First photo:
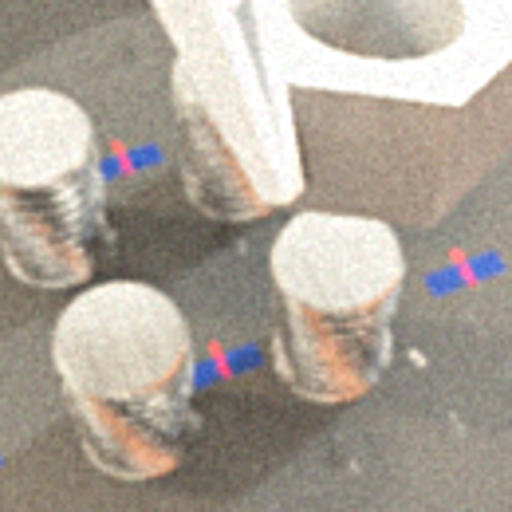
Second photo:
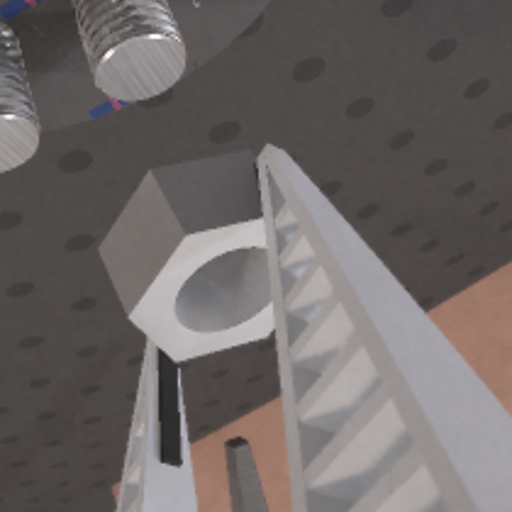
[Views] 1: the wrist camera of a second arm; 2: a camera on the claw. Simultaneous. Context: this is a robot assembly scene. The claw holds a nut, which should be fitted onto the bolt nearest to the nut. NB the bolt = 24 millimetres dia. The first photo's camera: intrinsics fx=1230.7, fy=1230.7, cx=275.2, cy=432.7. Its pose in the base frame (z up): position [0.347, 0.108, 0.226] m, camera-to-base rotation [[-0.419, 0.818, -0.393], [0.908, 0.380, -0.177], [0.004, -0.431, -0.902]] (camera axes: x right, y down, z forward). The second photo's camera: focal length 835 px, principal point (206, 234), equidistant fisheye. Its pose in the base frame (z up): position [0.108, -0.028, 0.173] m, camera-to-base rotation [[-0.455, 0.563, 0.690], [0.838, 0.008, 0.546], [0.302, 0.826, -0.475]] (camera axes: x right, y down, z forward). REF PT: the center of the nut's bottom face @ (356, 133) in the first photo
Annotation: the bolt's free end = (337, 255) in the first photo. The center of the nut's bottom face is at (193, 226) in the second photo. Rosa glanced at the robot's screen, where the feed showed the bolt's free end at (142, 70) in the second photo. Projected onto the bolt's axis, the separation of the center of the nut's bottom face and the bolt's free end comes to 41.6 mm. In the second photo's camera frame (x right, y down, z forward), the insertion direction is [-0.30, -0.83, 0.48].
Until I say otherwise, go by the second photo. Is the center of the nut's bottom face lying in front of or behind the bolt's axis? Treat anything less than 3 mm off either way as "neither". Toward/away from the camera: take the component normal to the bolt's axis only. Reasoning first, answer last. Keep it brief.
The second photo: leading end at (193, 226), bolt at (142, 70)
The first photo: leading end at (356, 133), bolt at (337, 255)
Let g be the gap along the axis, d the offset away from the second photo's camera, and s the offset to the right in the second photo
s ≈ -1.0 mm
In the second photo it looks 35.9 mm out along the axis: 0.76 g + 0.65 d = 35.9
In the first photo it looks 17.8 mm out along the axis: 0.56 g - 0.79 d + 0.26 s = 17.8
Solving: g = 41.6 mm, d = 6.6 mm
So: Behind

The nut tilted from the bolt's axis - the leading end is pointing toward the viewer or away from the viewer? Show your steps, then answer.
If it were straight, the nut would be seen about 61° from end-on
It's seen about 49° from end-on
Its back end leans 61 - 49 = 12° toward the viewer, so its leading end points away from the viewer
So: Away
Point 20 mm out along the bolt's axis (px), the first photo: (344, 187)
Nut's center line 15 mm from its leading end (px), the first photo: (371, 43)
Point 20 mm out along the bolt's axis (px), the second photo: (165, 133)
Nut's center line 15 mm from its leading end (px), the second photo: (220, 273)
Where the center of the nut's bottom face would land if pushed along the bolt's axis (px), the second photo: (144, 88)
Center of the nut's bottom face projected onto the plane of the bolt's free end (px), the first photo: (341, 286)

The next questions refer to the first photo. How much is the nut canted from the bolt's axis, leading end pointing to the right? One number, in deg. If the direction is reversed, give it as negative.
-3

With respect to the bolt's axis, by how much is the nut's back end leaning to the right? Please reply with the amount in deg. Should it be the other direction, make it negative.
3
